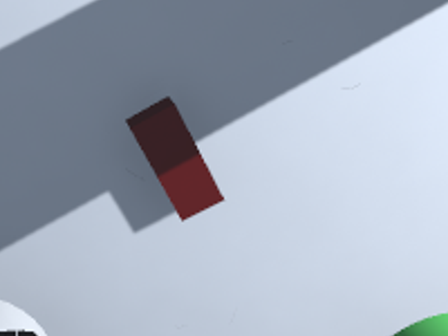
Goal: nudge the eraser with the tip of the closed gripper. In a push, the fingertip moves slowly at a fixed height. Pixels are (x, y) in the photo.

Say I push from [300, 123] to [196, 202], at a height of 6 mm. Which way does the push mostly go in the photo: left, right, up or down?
left

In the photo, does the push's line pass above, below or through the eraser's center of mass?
Below it

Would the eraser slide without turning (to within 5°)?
No
